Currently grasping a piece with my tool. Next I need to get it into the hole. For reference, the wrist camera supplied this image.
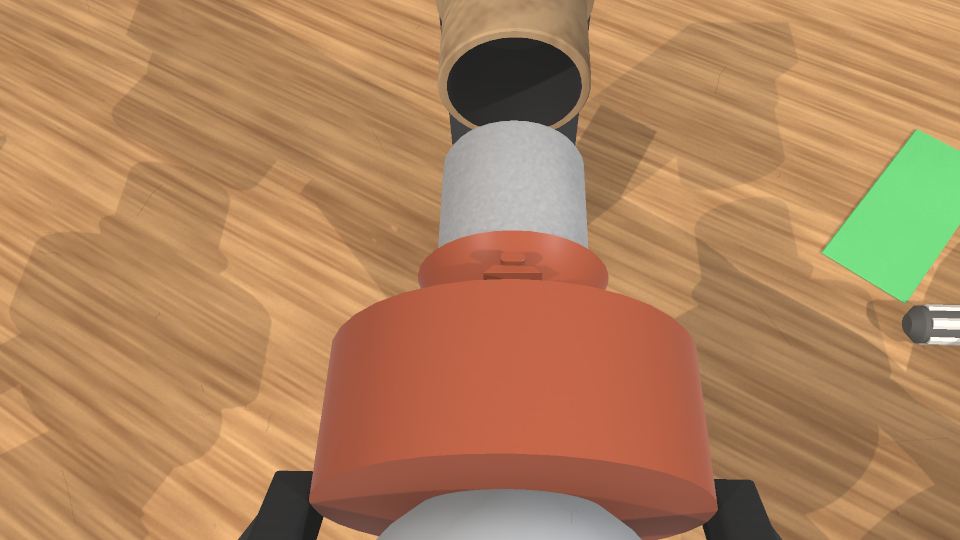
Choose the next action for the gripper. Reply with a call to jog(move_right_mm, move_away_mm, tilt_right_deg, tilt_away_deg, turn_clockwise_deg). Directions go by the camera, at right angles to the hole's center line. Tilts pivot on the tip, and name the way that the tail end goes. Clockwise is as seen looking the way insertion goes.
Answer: jog(0.0, -0.1, 0, 0, 0)

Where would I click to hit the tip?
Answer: [513, 165]

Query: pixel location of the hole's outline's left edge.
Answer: [447, 89]

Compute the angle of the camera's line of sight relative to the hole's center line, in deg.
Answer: 46°

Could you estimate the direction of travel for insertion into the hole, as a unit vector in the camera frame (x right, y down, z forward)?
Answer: [0.03, -0.86, 0.50]

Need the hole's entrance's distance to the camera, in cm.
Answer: 15.6 cm

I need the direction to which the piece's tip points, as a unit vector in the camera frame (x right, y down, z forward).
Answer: [0.03, -0.86, 0.51]

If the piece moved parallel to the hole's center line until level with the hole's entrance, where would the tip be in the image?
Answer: [514, 89]

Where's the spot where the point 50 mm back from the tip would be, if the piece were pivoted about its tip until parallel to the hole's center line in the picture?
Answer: [511, 420]
